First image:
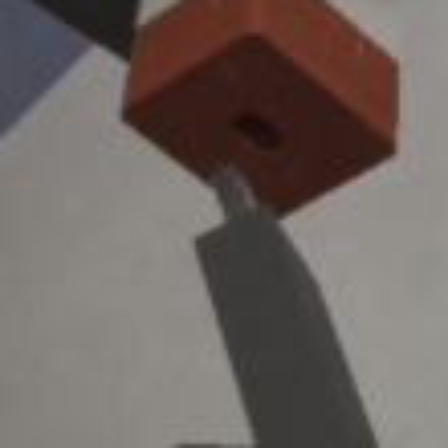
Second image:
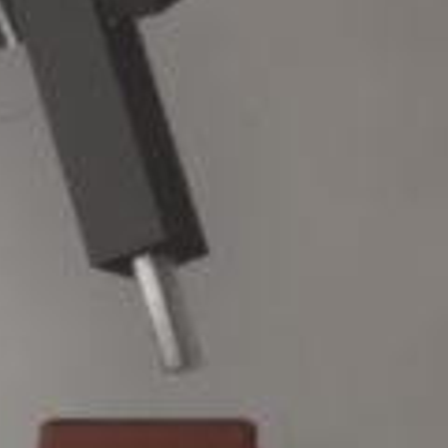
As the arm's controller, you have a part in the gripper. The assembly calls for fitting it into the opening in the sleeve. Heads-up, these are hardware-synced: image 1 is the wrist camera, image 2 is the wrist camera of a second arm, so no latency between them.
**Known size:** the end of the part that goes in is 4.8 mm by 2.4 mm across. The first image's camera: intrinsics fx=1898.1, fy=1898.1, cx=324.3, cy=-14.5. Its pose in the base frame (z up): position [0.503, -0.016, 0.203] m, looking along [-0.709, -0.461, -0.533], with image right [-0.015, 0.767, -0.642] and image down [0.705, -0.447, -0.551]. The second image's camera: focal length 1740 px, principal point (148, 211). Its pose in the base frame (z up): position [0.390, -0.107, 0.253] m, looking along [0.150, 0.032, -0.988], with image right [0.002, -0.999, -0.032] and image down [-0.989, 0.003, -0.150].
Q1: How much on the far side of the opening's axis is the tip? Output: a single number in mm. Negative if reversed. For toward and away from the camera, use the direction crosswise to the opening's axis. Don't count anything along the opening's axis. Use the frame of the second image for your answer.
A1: +0.1

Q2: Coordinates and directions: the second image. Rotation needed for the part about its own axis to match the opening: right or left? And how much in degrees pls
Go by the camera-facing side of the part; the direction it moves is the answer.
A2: right, 20°

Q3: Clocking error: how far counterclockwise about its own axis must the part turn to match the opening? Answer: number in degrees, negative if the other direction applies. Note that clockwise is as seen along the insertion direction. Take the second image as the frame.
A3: +20

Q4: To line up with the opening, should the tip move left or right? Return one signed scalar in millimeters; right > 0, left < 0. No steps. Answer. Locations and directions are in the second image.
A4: -3.0

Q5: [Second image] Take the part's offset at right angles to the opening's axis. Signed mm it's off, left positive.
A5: -3.0 mm

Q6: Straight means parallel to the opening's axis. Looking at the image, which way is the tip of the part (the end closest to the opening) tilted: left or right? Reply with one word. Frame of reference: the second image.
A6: right

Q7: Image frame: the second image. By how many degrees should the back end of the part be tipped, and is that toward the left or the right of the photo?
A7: 17°, toward the right.

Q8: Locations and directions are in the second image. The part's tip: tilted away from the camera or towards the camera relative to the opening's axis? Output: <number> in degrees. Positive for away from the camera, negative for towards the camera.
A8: -9

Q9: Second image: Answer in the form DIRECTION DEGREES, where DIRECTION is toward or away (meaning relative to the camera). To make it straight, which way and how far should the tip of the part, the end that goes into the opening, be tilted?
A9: away 9
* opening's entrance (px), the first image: (258, 133)
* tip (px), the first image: (230, 184)
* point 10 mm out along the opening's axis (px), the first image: (249, 220)
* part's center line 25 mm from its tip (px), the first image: (304, 404)
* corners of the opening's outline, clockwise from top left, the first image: (225, 123), (249, 109), (291, 143), (267, 156)
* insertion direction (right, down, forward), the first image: [0.05, -0.67, 0.74]
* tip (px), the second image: (185, 369)
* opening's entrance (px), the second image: (148, 422)
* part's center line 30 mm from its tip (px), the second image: (83, 34)
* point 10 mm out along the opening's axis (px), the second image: (148, 298)
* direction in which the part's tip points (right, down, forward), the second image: [0.29, 0.93, -0.24]
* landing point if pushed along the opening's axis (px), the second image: (185, 421)
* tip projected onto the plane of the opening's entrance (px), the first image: (234, 148)

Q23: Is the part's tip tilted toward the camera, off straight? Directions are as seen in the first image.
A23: No.

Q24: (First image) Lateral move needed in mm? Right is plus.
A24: 1.9 mm

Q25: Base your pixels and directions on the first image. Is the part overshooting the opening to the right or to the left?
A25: left
